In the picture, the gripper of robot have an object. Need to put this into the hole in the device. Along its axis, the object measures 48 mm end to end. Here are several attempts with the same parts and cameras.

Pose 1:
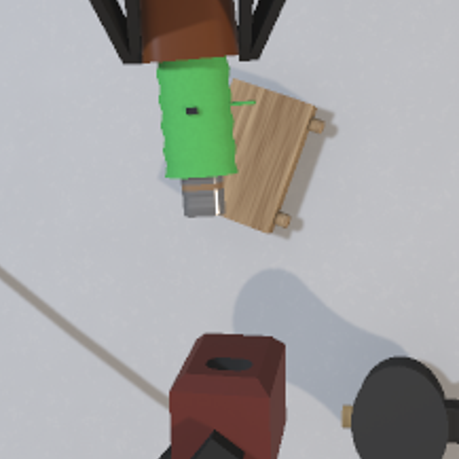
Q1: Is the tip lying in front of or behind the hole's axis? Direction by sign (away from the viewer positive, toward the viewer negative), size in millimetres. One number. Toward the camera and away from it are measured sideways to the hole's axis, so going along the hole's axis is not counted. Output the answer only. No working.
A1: +2
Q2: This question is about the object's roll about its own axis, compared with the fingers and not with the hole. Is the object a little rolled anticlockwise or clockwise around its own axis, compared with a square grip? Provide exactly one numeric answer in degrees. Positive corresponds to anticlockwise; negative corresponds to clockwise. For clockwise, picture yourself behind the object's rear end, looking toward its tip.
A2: -10

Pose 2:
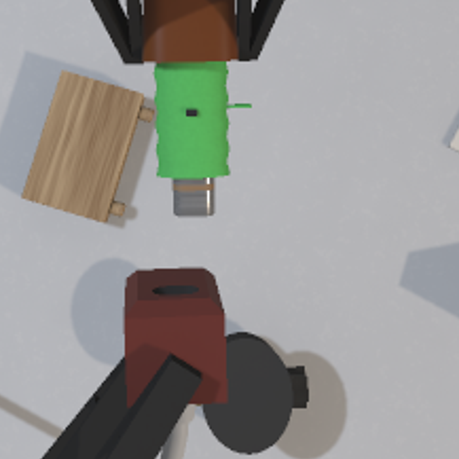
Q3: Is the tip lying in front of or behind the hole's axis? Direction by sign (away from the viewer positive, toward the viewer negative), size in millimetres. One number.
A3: 0
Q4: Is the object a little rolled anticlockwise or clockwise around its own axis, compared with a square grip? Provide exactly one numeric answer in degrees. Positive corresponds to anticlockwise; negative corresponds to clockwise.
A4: 0

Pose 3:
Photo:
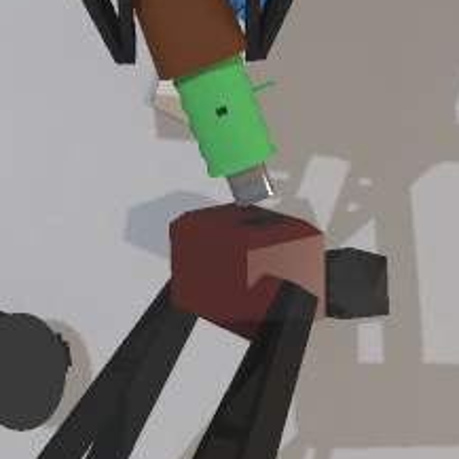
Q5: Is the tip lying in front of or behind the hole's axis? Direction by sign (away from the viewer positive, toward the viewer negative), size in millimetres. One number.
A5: +1
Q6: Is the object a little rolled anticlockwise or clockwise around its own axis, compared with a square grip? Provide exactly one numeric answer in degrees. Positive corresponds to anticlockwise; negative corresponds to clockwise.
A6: +1

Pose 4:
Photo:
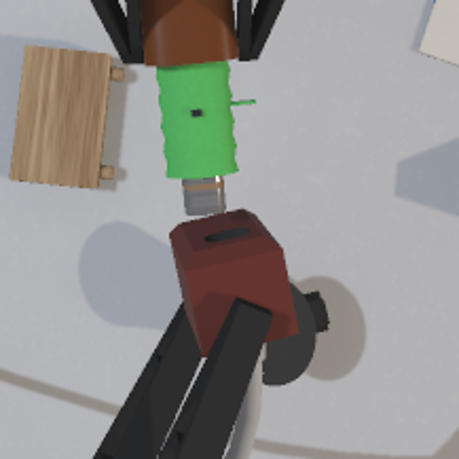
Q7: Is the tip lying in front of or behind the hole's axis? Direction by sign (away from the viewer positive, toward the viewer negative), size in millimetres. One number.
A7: 0
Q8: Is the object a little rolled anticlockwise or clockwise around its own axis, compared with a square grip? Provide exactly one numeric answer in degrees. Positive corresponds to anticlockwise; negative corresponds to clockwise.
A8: 0

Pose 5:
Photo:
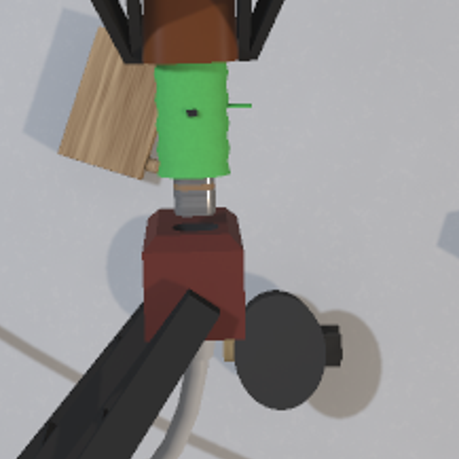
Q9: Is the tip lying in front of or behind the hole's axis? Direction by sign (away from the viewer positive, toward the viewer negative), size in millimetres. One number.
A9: 0
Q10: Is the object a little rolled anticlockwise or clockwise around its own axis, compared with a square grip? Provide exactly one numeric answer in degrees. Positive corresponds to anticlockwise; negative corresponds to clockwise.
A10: 0

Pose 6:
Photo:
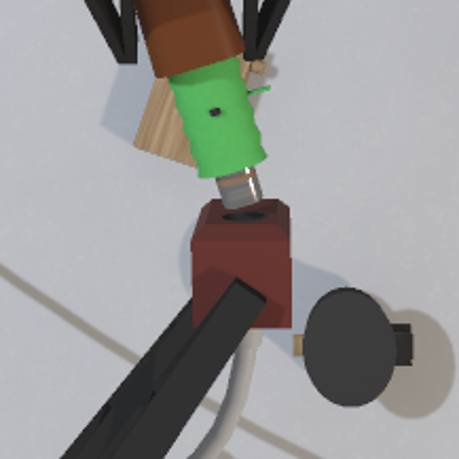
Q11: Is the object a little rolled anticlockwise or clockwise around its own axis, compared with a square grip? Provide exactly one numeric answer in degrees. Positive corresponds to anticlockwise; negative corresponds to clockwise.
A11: +1

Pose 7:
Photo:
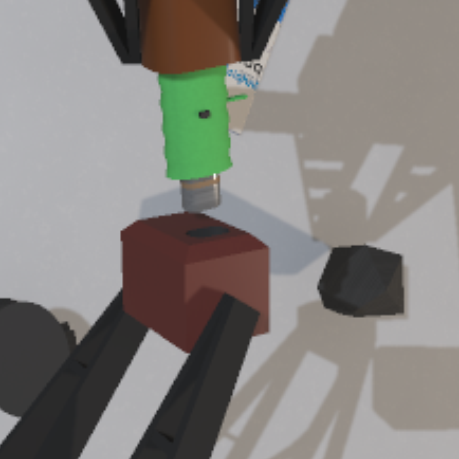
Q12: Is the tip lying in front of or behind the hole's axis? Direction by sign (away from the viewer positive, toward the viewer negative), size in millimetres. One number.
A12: +4
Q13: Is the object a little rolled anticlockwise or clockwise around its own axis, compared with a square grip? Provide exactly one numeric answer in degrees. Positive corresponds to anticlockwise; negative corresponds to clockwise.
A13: +26

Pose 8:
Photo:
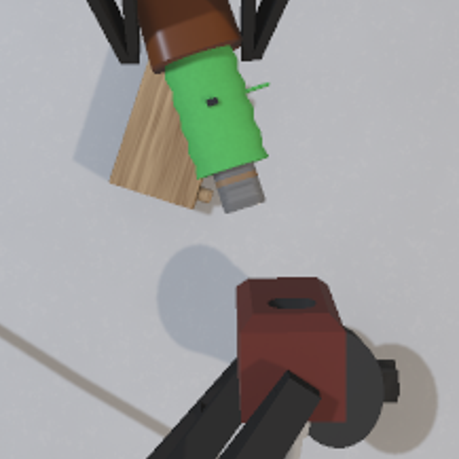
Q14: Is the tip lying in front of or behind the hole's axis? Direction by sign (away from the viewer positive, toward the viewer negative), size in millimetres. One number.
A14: -1
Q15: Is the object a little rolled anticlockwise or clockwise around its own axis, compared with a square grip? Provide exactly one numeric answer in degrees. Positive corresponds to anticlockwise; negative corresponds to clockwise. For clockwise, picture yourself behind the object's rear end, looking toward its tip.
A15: -2
